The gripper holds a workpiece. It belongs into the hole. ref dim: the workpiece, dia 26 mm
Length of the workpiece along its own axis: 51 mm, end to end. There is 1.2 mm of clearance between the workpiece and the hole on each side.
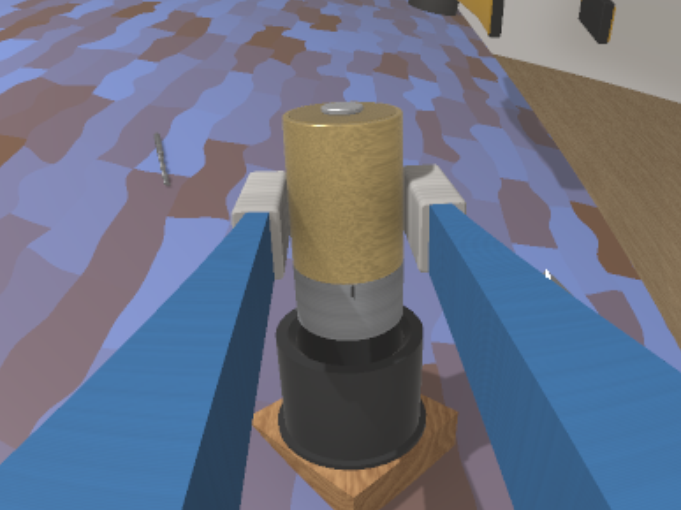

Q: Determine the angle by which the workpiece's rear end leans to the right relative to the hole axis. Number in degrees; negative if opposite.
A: 0
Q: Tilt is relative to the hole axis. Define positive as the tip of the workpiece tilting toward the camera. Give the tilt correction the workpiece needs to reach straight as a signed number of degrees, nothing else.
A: 2
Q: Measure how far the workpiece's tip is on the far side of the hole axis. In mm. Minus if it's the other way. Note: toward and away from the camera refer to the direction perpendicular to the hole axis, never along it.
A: -5.5
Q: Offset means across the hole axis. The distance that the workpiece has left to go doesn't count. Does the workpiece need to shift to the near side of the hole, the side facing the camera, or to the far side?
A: far
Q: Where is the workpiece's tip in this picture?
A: (350, 311)
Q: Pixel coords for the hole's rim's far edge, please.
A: (348, 303)
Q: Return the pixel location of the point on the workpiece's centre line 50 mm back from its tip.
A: (342, 111)
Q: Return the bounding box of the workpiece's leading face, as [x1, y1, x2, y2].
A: [297, 286, 402, 341]
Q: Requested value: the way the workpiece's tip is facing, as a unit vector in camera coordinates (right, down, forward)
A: [0.04, 0.97, 0.25]
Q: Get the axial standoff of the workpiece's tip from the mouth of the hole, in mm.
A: 8.9 mm
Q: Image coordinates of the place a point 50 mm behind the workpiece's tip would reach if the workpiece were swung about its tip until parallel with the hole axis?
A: (343, 110)
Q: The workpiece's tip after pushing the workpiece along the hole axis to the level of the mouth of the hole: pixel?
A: (351, 341)
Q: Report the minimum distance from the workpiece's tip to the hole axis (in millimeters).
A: 5.5 mm
